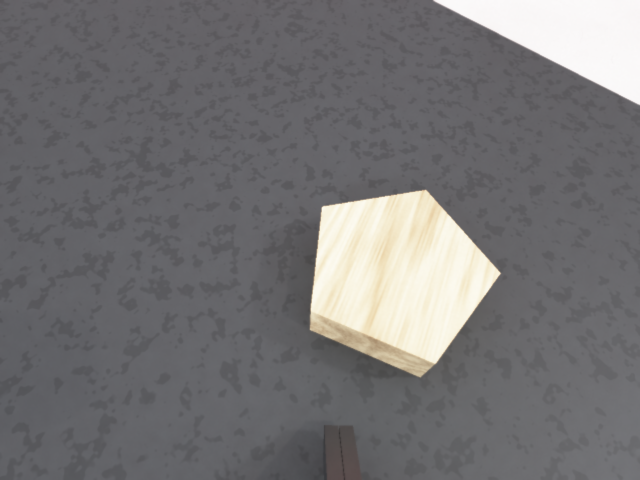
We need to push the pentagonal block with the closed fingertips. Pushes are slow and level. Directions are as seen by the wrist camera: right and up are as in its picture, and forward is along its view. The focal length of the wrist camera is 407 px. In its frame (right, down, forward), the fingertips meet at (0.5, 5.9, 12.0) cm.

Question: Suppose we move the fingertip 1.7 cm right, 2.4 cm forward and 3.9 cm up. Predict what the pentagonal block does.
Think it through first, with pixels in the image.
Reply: The push goes from (337, 439) to (383, 295).
In the image, it goes mostly up.
The center of mass is at (393, 274). Projected to the push's height, it's at (391, 279).
The push's line passes through the center of mass.
Pushing up, through the center of mass, slides it with almost no turn.
Answer: It slides along with almost no turn.
